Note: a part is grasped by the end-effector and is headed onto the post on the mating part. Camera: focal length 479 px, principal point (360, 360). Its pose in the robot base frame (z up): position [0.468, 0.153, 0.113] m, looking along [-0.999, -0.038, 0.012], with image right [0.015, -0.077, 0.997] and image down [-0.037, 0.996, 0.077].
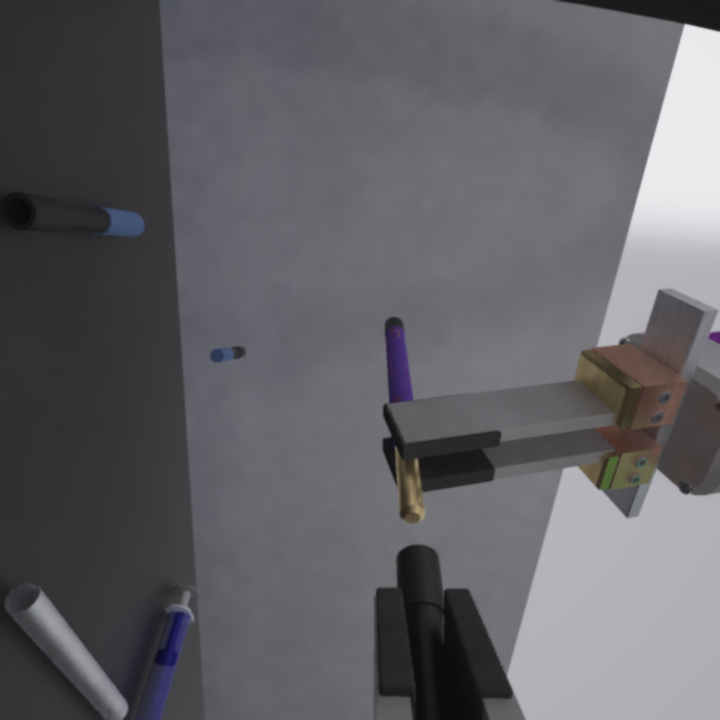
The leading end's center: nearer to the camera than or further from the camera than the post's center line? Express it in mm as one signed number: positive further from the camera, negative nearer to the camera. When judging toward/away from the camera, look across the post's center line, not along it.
4
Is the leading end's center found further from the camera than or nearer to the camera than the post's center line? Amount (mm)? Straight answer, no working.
further, 4 mm
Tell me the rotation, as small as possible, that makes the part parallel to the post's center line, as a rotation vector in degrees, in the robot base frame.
[1, -1, 2]
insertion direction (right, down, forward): [0.02, -0.49, 0.87]
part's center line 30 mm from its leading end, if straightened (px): (429, 680)
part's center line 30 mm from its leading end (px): (427, 677)
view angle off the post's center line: 48 degrees
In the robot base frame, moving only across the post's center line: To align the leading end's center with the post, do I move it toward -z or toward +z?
-z
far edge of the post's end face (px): (413, 523)
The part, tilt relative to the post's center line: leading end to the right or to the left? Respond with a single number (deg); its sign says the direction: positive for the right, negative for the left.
1
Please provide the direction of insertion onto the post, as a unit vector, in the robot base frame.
[-0.85, -0.52, -0.01]
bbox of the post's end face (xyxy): [404, 512, 420, 523]
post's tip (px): (412, 518)
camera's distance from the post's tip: 14.2 cm
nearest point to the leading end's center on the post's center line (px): (415, 549)
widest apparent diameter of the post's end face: 15 px
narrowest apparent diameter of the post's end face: 11 px
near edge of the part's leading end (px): (416, 543)
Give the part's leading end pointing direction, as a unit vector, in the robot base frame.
[-0.87, -0.49, 0.02]
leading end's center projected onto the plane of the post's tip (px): (414, 527)
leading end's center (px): (417, 558)
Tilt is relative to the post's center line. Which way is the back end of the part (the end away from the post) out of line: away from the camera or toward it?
Toward it
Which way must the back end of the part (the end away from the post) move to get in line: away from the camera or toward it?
Away from the camera
